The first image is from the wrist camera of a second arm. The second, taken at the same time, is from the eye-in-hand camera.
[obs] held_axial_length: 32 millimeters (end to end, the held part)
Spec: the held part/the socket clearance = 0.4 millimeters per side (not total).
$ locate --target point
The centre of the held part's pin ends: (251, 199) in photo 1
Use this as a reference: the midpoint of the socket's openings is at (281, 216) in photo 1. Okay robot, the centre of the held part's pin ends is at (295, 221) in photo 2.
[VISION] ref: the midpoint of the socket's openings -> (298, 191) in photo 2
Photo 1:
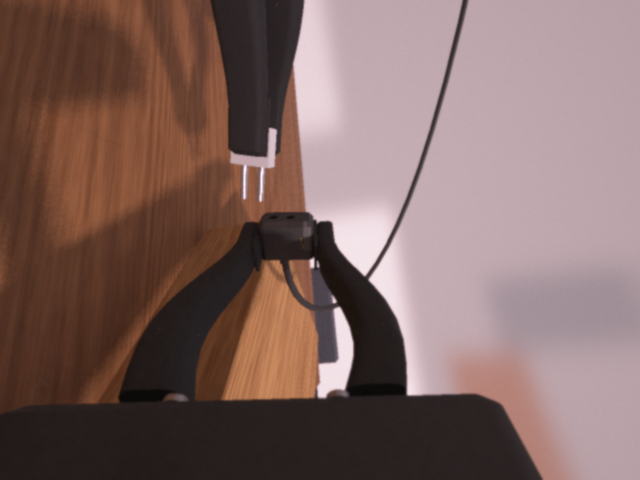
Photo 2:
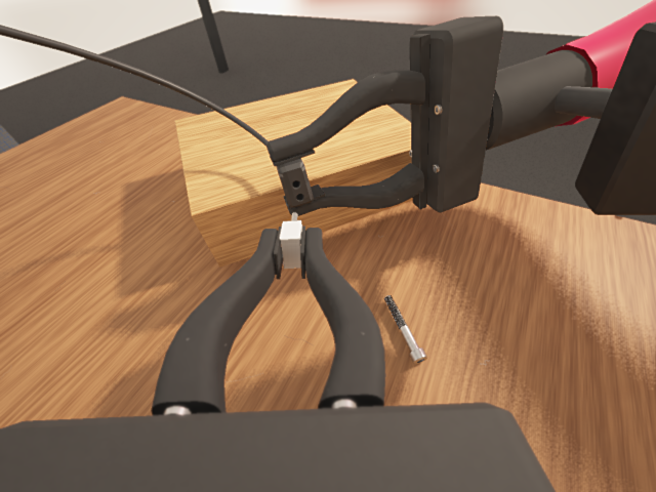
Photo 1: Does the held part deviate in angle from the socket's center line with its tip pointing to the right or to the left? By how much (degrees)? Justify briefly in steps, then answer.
Tip at (251, 199)
10 mm back along its center line: (252, 177)
If it were straight, that would be at (249, 178)
The difference has a component of 3.4 px to the right
At about 2.26 px/mm, that's 3.4 / 2.26 = 1.5 mm
Its tail end leans asin(1.5 / 10) = 9° that way, so its tip points to the left
Answer: 9 degrees left
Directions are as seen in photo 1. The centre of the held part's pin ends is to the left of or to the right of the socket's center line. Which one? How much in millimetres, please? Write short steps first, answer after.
Tip at (251, 199), socket at (281, 216)
Gap along the axis ≈ 6.2 mm
Pushed straight in, it lands at (253, 211)
Its miss has a component of 27.5 px to the left
Scale that way ≈ 2.17 px/mm
Offset = 27.5 / 2.17 = 12.7 mm
Answer: 12.7 mm left
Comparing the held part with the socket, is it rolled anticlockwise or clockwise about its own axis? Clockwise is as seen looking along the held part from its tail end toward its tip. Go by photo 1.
clockwise
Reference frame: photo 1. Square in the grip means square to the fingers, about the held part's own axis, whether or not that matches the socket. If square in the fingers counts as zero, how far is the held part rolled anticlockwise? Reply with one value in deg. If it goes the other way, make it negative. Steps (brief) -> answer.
Across its tip, its midline runs from (240, 197) to (263, 200)
Square in the fingers, that would run from (240, 197) to (262, 201)
So it's rolled about 2° anticlockwise
Answer: 2
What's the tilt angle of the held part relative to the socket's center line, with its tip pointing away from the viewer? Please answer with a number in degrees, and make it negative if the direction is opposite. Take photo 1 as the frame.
-9
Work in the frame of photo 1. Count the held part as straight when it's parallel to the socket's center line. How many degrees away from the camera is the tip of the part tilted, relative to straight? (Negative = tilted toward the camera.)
-9°
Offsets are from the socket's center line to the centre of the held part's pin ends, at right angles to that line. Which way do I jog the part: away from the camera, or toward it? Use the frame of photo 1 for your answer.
toward
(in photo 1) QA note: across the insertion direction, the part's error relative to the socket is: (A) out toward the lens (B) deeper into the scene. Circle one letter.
B
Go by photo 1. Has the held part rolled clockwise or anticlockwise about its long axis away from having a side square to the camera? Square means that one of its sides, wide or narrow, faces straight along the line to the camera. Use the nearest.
clockwise
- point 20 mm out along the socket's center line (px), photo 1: (278, 173)
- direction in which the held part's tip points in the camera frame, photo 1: [-0.11, 0.94, 0.31]
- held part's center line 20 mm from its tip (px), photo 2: (293, 240)
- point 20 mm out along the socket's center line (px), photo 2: (305, 209)
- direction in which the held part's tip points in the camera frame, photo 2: [-0.04, -0.54, 0.84]
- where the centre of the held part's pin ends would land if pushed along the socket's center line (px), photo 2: (293, 215)
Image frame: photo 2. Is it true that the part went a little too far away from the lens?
Yes
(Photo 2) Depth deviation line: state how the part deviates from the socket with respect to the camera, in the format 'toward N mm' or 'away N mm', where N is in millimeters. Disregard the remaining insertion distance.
away 13.9 mm
